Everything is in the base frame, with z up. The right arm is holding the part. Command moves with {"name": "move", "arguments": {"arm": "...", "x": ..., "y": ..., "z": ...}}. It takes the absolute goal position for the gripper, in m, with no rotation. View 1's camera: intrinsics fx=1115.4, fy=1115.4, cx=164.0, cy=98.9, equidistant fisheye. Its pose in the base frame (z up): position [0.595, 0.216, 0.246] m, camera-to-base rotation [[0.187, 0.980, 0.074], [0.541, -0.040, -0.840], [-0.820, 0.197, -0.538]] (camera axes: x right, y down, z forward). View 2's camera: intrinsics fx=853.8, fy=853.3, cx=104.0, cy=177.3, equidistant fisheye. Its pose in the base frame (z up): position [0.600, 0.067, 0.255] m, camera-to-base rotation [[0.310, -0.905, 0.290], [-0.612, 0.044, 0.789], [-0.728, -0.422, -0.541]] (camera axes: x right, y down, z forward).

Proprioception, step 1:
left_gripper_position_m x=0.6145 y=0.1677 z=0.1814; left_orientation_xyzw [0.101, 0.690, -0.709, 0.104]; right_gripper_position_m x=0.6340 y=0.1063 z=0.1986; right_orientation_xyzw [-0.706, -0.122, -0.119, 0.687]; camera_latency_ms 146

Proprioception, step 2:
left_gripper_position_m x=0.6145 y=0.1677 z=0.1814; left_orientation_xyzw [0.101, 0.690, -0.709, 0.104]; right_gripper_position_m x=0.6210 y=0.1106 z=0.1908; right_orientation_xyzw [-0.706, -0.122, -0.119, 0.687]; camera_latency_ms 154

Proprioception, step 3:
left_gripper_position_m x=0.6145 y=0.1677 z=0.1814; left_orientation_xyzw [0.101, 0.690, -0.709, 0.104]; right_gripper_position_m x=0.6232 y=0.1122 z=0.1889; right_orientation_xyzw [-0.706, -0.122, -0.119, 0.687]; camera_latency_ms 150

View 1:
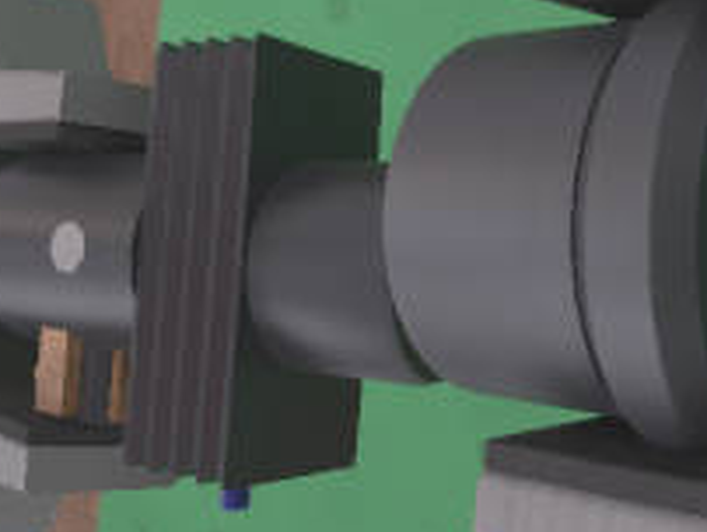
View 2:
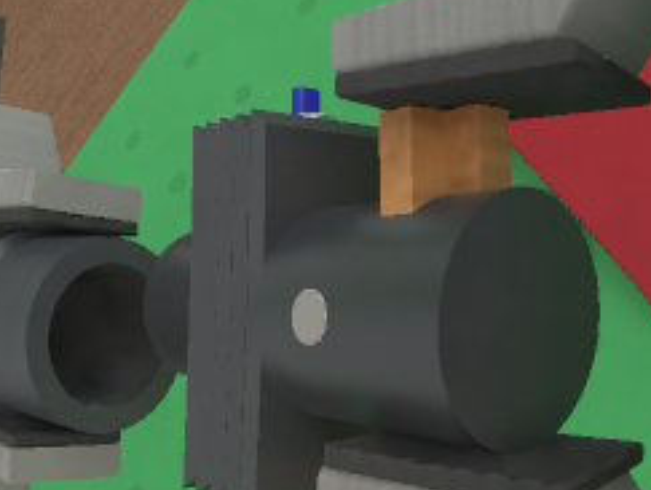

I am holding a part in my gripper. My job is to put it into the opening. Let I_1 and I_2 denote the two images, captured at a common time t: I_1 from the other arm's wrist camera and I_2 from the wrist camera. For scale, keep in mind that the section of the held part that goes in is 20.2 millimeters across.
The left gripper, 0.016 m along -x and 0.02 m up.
{"name": "move", "arguments": {"arm": "left", "x": 0.5985, "y": 0.1677, "z": 0.2014}}

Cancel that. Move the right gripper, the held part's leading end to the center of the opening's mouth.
{"name": "move", "arguments": {"arm": "right", "x": 0.6160, "y": 0.1242, "z": 0.1934}}
